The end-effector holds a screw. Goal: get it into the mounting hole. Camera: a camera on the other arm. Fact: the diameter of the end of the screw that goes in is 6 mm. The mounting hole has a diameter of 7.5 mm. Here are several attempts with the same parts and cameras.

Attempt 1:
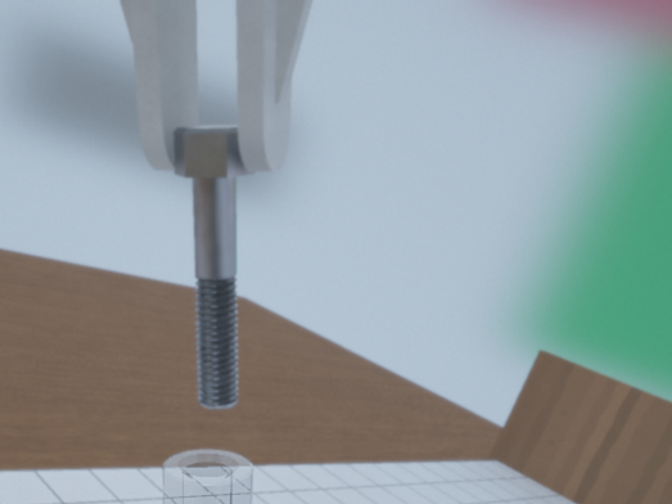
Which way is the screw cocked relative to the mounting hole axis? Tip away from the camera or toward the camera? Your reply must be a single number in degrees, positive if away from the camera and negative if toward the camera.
6
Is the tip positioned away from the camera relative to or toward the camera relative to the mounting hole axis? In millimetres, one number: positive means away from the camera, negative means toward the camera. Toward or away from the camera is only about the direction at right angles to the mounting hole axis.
-1.5
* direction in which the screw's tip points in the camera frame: [0.03, 0.93, 0.38]

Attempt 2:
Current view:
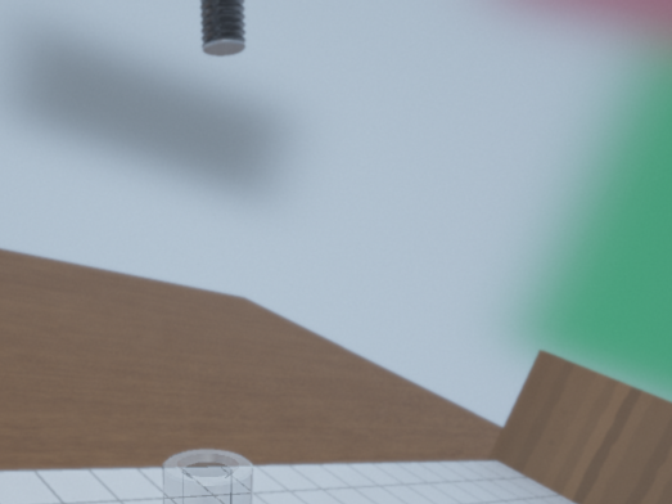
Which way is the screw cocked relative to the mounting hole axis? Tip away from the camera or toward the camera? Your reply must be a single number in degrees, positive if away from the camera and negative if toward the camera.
-8
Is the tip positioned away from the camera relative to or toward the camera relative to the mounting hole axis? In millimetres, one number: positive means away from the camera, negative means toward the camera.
0.6
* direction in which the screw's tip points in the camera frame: [0.04, 0.99, 0.14]

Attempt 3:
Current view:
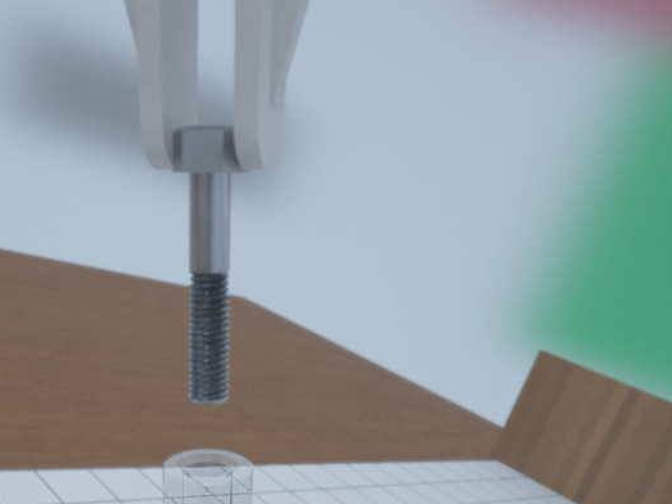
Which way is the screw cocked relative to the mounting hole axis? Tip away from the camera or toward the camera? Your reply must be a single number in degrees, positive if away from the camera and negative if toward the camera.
0
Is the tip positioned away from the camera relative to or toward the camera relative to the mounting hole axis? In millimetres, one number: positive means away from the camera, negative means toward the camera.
0.0
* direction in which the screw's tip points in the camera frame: [0.00, 0.96, 0.28]

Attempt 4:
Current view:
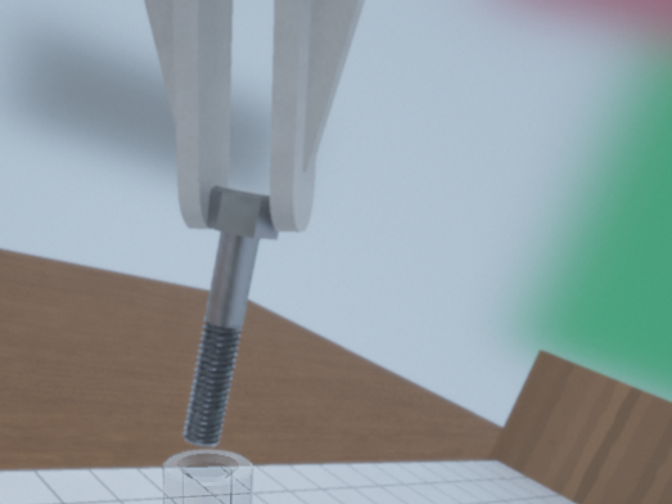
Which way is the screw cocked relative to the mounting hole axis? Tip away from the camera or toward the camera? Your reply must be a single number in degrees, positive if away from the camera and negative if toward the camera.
1
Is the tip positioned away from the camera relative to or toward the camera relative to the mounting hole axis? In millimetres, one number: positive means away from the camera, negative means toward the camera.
3.1
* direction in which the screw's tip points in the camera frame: [-0.17, 0.94, 0.30]
